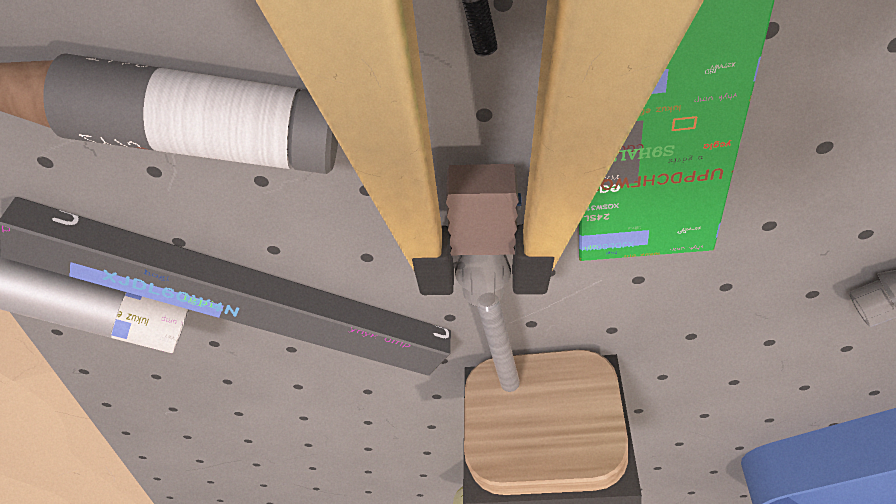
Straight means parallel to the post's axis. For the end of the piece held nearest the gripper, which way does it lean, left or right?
right
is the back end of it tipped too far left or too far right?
right
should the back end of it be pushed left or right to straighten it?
left
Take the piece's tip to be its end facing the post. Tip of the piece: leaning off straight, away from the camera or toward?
Away
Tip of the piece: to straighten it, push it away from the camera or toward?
Toward
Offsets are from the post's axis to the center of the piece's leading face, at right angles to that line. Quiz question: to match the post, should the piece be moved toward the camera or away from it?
Toward it
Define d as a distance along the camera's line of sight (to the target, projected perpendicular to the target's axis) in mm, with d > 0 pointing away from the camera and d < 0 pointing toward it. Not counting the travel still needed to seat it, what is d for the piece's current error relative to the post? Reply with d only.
1.2
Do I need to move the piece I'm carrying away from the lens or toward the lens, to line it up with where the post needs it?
I need to move it toward the lens.
